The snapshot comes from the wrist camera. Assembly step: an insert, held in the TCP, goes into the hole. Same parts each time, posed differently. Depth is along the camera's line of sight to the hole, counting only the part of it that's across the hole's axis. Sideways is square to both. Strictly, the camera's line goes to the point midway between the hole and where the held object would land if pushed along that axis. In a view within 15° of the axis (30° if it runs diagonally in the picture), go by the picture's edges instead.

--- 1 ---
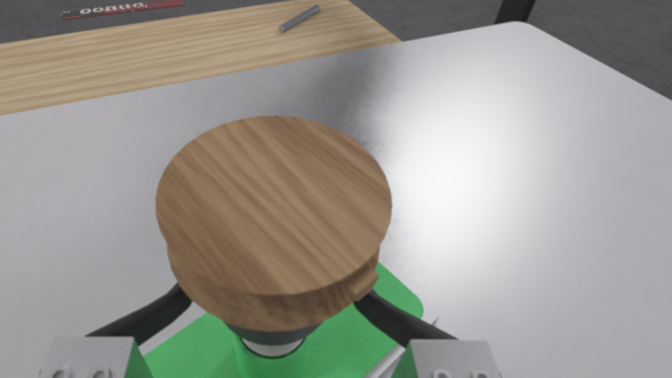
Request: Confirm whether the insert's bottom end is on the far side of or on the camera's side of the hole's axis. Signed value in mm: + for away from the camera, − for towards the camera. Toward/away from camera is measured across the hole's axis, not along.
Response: 0.0
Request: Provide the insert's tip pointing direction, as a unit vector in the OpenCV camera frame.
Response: [-0.02, 0.74, 0.67]

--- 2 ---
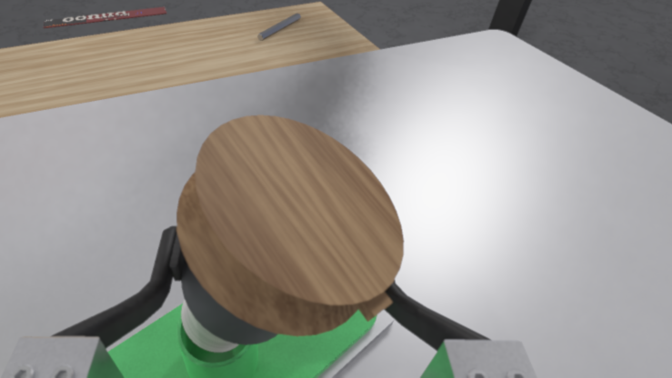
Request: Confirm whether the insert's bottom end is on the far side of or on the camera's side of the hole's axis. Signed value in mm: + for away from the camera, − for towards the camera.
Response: 0.1
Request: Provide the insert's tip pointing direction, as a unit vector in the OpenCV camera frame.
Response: [-0.41, 0.68, 0.61]

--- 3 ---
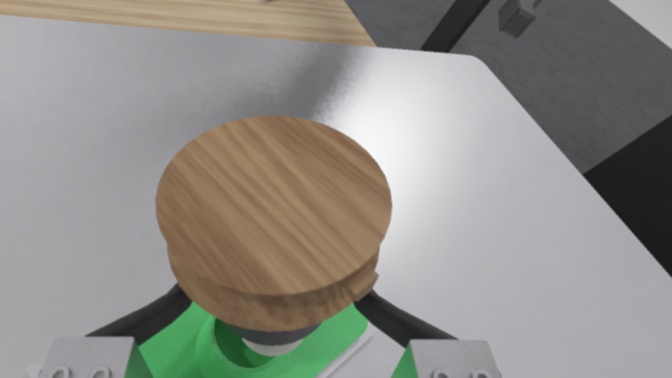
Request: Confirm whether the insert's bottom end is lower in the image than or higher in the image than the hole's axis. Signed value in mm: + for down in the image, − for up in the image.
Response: -1.2
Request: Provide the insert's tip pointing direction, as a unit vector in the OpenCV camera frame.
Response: [-0.02, 0.74, 0.67]

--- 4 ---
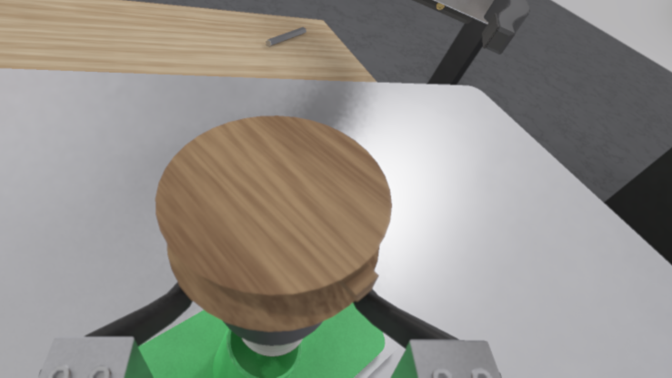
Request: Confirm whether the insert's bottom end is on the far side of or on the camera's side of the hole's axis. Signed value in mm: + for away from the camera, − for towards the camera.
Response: 2.1
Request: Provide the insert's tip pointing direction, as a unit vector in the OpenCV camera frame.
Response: [-0.02, 0.74, 0.67]

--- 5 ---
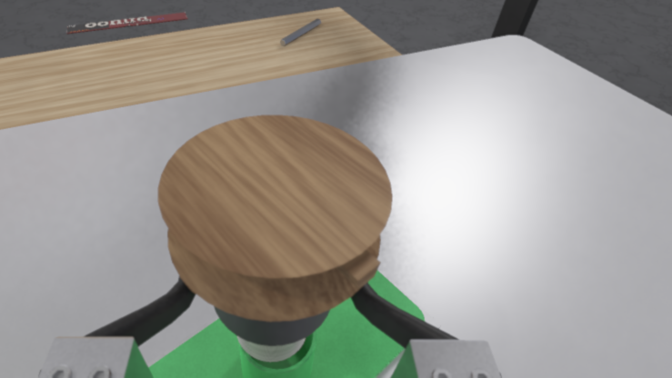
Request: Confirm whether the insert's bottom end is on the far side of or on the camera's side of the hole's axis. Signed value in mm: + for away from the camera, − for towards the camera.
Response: -1.8
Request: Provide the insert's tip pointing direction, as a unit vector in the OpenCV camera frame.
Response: [-0.03, 0.78, 0.62]
